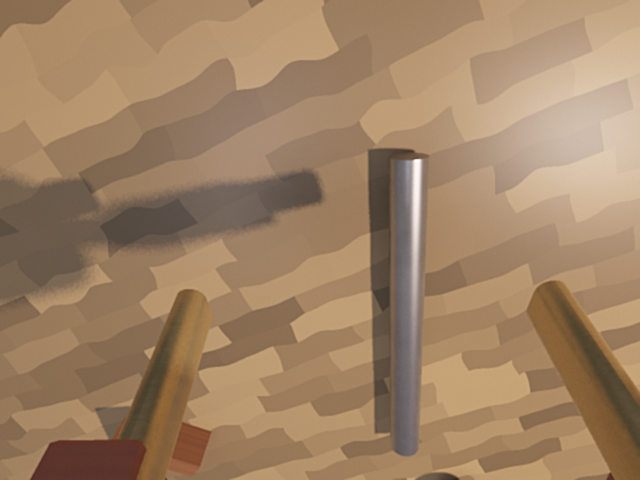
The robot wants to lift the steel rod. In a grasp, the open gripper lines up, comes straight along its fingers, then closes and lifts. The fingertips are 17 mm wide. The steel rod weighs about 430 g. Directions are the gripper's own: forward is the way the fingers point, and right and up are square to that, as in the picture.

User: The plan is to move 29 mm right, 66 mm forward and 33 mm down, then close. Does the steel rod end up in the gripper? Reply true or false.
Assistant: false

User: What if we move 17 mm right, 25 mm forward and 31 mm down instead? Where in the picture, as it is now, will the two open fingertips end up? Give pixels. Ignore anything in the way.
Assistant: (280, 312) and (525, 306)

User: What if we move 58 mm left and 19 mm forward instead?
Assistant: (62, 270) and (339, 263)

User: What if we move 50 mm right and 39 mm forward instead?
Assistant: (359, 229) and (620, 222)

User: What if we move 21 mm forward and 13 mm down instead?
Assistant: (230, 288) and (496, 282)
